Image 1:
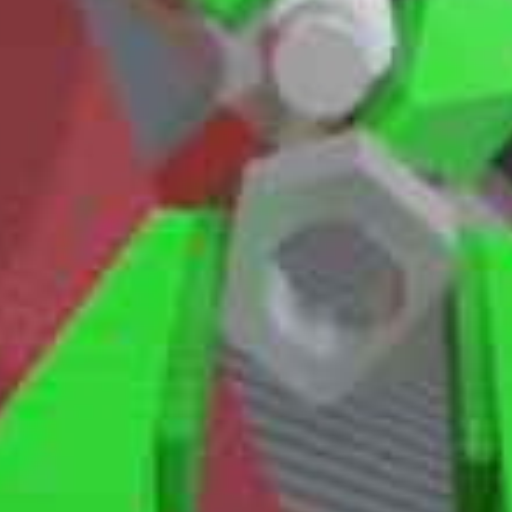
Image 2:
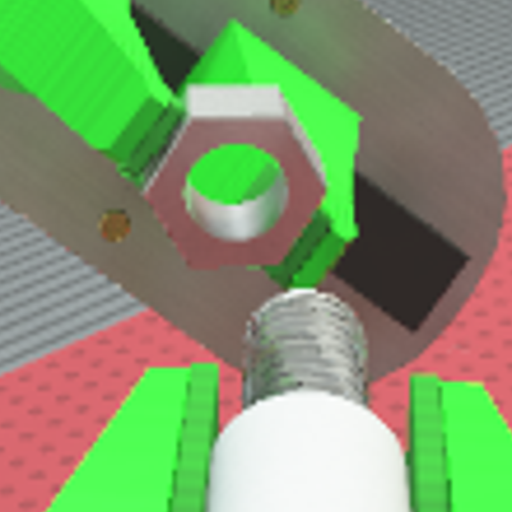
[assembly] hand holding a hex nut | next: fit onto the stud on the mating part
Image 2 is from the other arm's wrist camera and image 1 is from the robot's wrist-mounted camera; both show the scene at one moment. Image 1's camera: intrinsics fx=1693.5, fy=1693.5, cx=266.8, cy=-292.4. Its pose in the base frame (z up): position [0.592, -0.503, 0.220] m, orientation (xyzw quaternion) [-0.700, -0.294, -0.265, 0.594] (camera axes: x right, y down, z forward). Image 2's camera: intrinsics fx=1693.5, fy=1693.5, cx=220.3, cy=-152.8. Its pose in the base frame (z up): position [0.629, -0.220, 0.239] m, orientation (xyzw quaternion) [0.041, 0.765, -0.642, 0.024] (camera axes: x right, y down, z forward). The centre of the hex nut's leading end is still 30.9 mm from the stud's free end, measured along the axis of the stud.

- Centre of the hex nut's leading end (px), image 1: (337, 239)
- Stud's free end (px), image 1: (321, 68)
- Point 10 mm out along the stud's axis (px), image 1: (319, 89)
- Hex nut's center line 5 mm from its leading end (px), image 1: (336, 267)
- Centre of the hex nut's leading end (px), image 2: (236, 192)
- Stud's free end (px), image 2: (304, 340)
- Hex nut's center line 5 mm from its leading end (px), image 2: (233, 172)
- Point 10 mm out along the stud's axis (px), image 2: (303, 272)
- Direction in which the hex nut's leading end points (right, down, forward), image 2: [0.04, 0.22, -0.98]
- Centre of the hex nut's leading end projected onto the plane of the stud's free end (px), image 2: (225, 383)
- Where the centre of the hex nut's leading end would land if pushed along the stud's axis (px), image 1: (341, 147)
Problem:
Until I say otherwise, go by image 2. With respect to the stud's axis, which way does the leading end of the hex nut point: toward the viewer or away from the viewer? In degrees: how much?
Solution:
Toward, 6°
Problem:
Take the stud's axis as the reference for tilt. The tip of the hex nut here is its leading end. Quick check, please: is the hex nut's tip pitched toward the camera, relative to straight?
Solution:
Yes
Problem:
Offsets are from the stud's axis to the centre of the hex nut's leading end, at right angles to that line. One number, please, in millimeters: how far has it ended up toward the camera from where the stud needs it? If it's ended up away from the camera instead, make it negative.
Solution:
-4 mm
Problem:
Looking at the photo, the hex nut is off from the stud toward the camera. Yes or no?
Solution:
No
